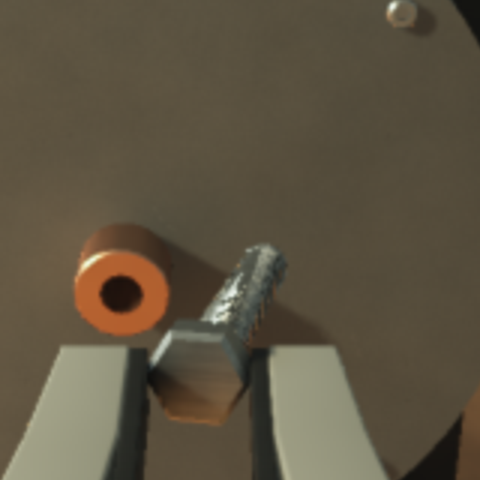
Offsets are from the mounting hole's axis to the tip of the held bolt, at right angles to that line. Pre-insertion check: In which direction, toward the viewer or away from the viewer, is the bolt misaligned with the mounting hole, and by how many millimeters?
Toward the viewer, 19.3 mm
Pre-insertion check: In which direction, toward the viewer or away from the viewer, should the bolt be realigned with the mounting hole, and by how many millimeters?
Away from the viewer, 19.3 mm
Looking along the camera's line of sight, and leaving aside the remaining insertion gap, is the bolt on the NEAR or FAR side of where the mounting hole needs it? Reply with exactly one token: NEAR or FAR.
NEAR
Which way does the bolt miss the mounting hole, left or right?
right
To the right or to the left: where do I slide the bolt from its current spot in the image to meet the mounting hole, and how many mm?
To the left, 25.3 mm
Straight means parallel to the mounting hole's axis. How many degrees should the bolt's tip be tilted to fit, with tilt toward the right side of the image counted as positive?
-12.3°
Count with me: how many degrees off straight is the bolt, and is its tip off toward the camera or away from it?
8.3 degrees, away from the camera.
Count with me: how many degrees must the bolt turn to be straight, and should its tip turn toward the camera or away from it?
8.3 degrees, toward the camera.
